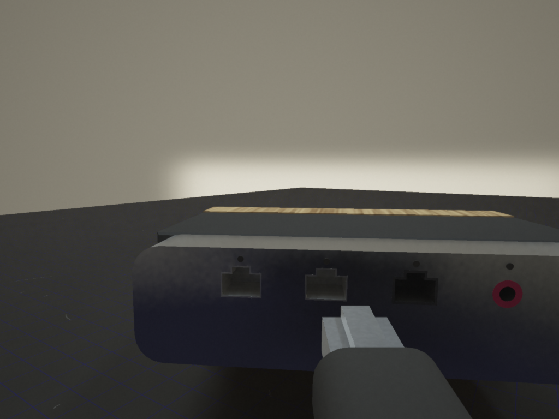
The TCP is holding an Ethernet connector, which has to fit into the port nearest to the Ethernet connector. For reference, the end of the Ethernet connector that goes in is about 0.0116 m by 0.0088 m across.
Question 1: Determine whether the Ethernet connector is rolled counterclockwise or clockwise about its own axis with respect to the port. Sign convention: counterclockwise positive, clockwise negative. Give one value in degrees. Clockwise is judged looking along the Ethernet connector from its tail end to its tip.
0
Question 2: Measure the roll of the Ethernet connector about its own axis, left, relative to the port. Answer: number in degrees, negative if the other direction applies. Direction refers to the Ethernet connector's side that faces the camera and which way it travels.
0
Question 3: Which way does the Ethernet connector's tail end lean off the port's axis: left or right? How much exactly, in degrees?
4° right
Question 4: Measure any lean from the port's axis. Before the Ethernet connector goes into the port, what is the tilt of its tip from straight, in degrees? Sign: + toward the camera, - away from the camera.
+6°
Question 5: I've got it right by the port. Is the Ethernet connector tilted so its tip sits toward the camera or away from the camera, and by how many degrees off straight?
Tip toward the camera, 6°
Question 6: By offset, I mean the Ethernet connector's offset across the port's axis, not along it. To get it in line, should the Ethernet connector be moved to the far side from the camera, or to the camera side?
To the far side from the camera, 7.3 mm.
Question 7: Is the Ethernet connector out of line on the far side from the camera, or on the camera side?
On the camera side, 7.3 mm.
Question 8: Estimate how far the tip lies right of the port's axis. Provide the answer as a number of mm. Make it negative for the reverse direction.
+4.7
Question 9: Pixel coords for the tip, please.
(353, 333)
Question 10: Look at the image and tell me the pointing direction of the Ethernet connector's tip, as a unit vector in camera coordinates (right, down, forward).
[0.00, -0.21, 0.98]
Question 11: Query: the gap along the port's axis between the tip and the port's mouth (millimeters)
49.3
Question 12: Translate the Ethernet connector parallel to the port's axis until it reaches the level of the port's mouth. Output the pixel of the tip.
(337, 263)
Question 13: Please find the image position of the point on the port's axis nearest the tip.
(333, 373)
